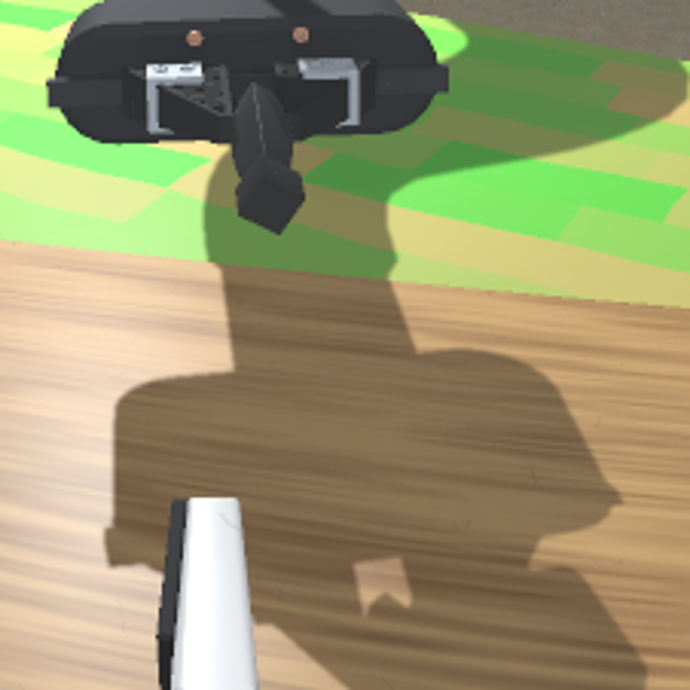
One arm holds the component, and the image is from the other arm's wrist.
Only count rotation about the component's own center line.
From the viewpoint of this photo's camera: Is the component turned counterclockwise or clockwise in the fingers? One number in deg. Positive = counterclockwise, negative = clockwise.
-32

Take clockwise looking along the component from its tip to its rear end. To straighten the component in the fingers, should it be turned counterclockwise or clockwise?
counterclockwise

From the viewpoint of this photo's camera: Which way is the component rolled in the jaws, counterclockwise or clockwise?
clockwise
